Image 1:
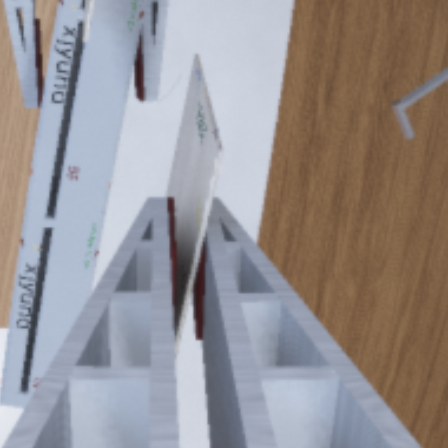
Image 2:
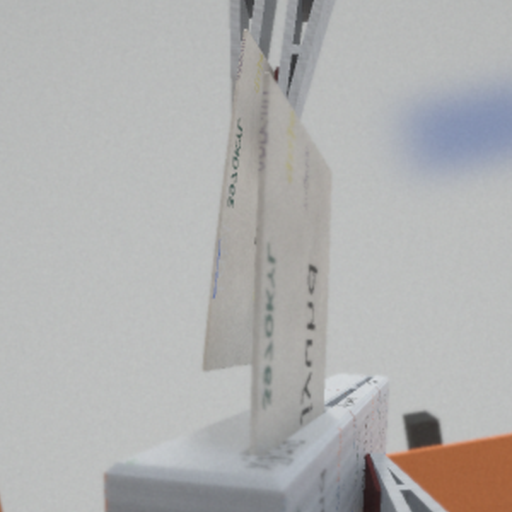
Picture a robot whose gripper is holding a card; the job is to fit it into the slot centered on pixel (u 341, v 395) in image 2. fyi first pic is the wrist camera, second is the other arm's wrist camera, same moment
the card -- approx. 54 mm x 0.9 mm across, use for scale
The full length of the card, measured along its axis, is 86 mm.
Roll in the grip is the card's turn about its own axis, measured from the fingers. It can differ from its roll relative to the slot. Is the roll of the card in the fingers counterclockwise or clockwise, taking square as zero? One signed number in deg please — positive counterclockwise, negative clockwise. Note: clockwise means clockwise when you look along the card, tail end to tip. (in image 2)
-10

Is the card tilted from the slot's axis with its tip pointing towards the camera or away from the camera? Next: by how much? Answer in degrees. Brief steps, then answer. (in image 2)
If it were straight, the card would be seen about 87° from end-on
It's seen about 86° from end-on
Its tail end leans 87 - 86 = 1° towards the camera, so its tip points away from the camera
Answer: away, 1°

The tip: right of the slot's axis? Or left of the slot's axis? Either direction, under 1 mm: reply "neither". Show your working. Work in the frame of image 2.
Tip at (237, 366), slot at (341, 395)
Gap along the axis ≈ 6.4 mm
Pushed straight in, it lands at (237, 389)
Its miss has a component of 105.1 px left
Scale that way ≈ 3.7 px/mm
Offset = 105.1 / 3.7 = 28.4 mm
Answer: left

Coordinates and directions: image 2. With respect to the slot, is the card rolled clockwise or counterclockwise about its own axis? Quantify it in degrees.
0°

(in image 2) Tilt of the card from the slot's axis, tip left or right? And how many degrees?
left, 4°

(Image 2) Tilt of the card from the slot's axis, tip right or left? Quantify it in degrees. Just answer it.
left, 4°

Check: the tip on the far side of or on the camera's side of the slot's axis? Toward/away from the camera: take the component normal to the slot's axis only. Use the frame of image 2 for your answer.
far side

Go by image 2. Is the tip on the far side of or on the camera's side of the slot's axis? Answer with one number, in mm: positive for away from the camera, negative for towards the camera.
8.1

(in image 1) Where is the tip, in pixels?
(176, 153)

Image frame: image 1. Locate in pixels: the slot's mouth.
(65, 122)

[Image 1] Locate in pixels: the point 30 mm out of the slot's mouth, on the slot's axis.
(62, 157)

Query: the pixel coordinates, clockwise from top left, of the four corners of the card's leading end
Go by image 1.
(193, 58), (197, 59), (159, 242), (156, 241)

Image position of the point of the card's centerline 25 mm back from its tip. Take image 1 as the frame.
(178, 184)

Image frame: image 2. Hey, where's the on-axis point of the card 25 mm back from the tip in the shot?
(247, 276)

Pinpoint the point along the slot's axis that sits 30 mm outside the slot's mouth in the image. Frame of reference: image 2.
(346, 282)

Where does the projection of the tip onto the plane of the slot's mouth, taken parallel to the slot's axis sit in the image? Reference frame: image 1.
(173, 145)

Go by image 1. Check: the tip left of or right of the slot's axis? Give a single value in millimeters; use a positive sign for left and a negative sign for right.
-27.7
